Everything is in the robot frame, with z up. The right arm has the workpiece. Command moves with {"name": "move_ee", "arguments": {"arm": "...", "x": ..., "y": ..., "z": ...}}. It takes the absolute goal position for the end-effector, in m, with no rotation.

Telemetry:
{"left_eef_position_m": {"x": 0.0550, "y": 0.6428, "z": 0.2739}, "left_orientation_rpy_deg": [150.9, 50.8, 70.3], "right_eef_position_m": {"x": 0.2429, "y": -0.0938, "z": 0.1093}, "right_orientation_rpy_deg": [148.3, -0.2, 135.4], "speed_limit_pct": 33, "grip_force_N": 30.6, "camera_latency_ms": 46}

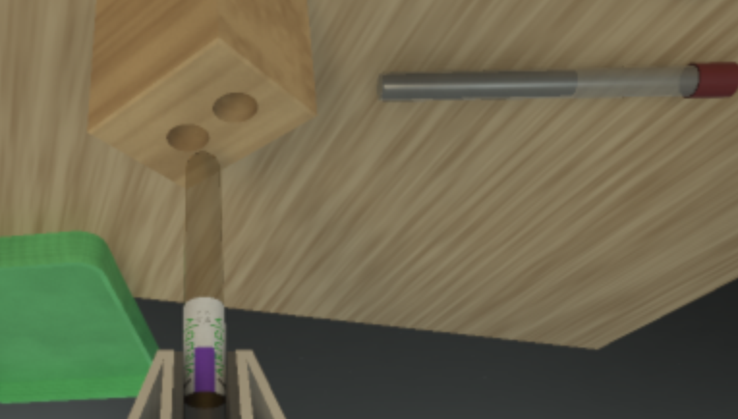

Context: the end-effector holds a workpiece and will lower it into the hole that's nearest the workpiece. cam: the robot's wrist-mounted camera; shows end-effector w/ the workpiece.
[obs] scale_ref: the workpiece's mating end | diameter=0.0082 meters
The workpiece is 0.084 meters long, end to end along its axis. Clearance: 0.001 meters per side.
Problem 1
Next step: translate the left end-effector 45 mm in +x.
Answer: {"name": "move_ee", "arguments": {"arm": "left", "x": 0.1000, "y": 0.6428, "z": 0.2739}}
